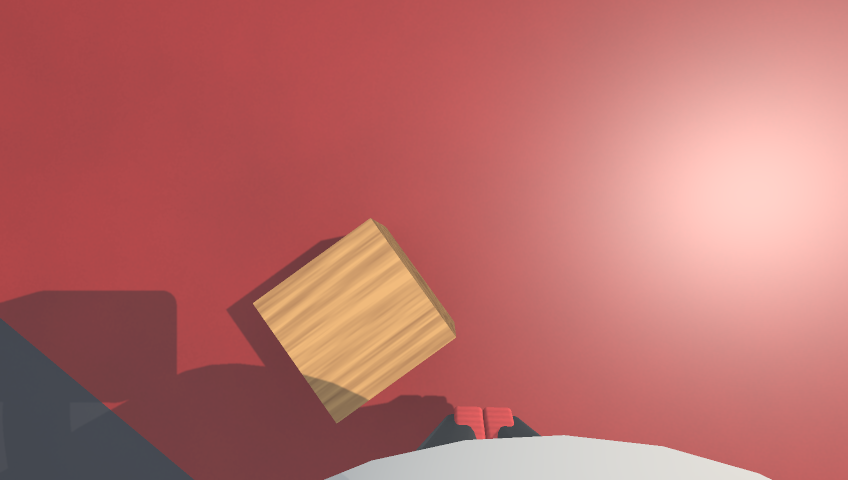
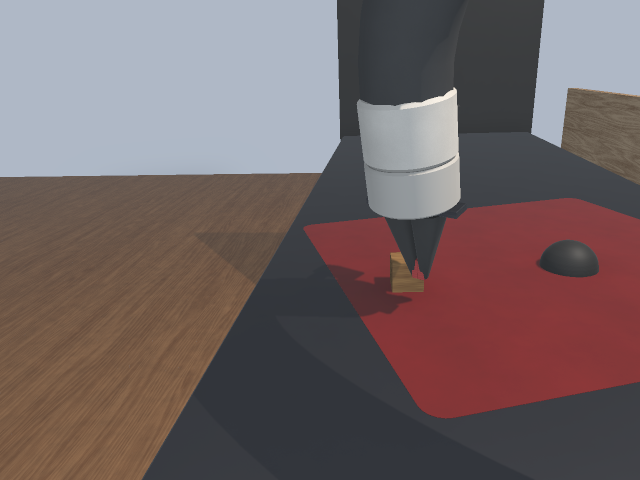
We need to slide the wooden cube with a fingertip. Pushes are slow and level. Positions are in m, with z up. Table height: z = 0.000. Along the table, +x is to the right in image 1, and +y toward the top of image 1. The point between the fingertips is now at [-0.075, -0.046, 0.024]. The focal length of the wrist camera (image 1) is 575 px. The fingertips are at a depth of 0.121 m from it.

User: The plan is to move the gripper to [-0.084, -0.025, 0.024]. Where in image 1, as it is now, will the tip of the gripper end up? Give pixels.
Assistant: [439, 321]

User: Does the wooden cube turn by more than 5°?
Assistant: Yes.

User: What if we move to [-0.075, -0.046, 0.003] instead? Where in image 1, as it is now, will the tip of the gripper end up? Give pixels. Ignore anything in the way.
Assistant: [476, 399]

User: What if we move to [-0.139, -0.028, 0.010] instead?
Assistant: [211, 329]

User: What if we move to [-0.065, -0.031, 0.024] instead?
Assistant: [529, 353]
